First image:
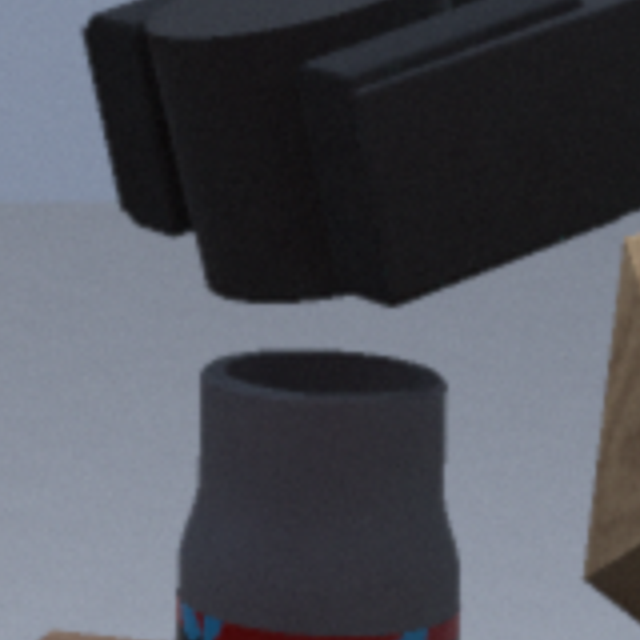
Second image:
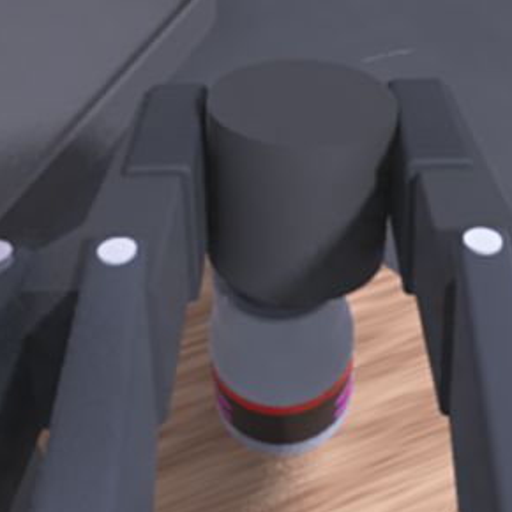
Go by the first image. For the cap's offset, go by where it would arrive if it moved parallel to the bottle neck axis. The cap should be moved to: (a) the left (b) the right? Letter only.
a
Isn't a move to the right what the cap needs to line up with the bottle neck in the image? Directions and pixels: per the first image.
No
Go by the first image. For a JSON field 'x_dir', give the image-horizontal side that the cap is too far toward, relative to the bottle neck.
right
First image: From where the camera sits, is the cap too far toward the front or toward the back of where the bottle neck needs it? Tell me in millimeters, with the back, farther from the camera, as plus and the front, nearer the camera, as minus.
+6 mm
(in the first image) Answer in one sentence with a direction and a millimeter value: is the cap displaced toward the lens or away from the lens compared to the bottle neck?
It is displaced 6 mm away from the lens.
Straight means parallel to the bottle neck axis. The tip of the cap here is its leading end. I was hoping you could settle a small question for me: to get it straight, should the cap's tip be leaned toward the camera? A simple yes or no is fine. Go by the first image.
Yes
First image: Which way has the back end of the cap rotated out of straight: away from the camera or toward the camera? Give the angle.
Toward the camera, 5°
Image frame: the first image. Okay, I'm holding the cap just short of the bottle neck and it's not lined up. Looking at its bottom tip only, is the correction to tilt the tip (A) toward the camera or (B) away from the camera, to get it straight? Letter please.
A
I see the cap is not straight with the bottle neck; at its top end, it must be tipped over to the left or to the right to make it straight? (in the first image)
It must be tipped to the right.
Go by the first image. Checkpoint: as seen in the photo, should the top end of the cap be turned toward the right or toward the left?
right
